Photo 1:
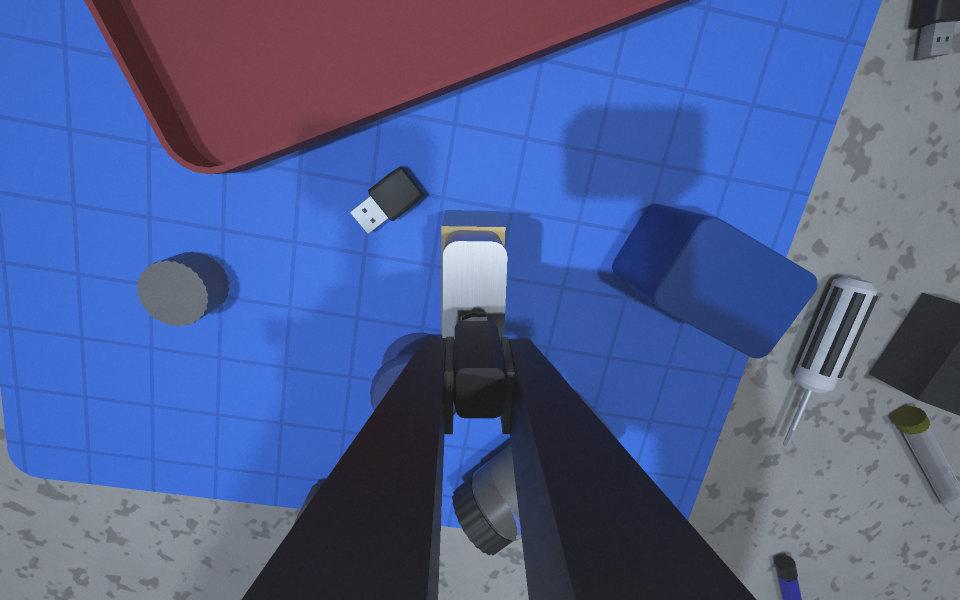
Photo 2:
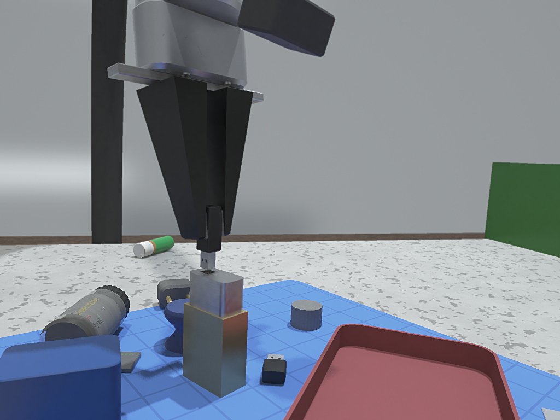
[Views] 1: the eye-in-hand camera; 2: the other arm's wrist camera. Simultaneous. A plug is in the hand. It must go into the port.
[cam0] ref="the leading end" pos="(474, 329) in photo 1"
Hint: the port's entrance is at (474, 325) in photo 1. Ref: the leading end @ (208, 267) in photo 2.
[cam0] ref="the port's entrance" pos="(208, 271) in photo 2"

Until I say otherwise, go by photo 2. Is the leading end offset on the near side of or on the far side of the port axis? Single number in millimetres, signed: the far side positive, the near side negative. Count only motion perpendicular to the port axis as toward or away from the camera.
-0.1

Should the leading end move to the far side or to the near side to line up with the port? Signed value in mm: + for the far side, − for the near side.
0.1

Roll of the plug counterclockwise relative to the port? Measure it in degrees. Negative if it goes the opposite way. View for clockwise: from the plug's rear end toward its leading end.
0
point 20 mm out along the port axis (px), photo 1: (476, 351)
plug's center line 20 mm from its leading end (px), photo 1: (476, 355)
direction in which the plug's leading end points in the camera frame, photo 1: [-0.04, -0.29, 0.96]
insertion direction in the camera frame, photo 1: [-0.04, -0.29, 0.96]
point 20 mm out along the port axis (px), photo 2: (209, 242)
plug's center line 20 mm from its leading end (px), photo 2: (209, 238)
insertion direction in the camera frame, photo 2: [-0.05, 0.99, 0.12]
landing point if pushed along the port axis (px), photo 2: (208, 271)
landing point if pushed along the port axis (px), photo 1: (474, 325)
